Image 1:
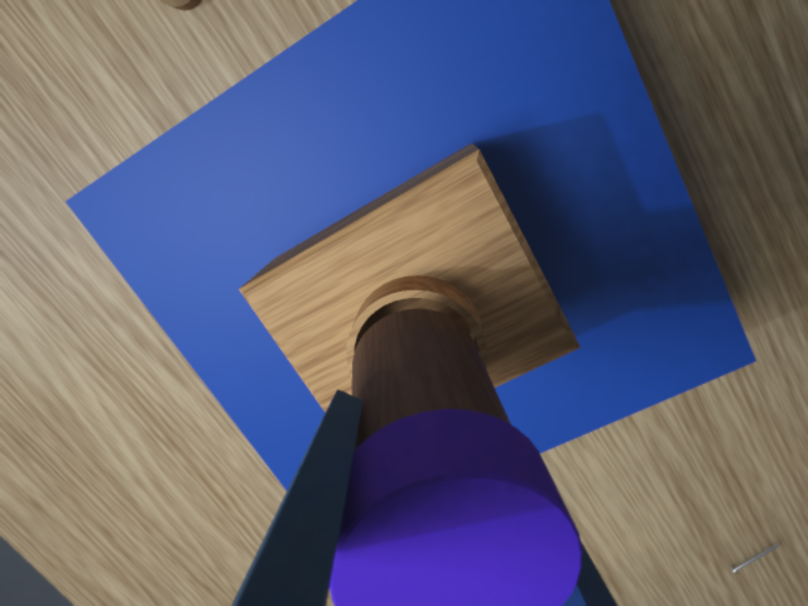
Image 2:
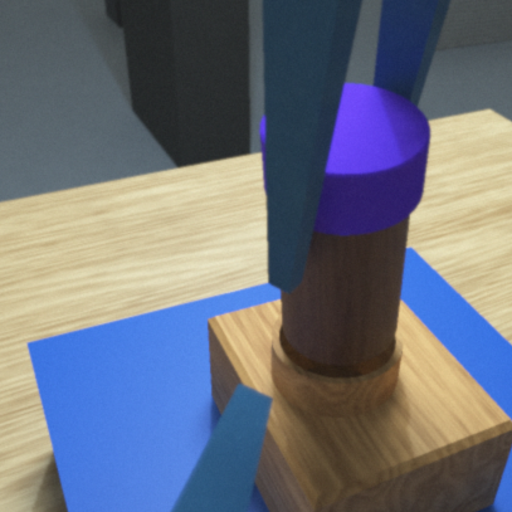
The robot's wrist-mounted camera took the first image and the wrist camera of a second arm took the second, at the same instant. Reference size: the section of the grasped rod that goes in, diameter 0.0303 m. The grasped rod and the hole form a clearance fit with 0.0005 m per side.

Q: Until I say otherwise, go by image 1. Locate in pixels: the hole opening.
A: (416, 357)
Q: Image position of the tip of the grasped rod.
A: (415, 366)
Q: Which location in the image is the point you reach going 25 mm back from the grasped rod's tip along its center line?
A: (428, 429)
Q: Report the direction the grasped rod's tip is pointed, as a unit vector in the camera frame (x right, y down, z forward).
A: [-0.08, -0.37, 0.92]
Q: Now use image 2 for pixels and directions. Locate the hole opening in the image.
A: (337, 336)
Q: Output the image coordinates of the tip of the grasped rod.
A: (339, 319)
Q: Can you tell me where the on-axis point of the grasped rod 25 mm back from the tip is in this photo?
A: (341, 249)
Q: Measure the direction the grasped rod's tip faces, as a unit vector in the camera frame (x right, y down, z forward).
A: [-0.02, 0.72, 0.70]
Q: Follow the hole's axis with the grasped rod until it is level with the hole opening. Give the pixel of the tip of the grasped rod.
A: (338, 336)
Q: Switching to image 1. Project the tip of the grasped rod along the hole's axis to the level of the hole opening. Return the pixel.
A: (416, 356)
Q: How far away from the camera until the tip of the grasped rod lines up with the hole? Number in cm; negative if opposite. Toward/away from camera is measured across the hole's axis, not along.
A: +0.02
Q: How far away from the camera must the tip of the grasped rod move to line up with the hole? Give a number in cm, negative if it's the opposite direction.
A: +0.02
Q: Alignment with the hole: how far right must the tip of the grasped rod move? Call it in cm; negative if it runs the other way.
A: -0.01
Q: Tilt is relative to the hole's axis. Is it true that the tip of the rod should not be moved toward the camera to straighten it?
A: Yes
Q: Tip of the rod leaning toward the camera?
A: Yes
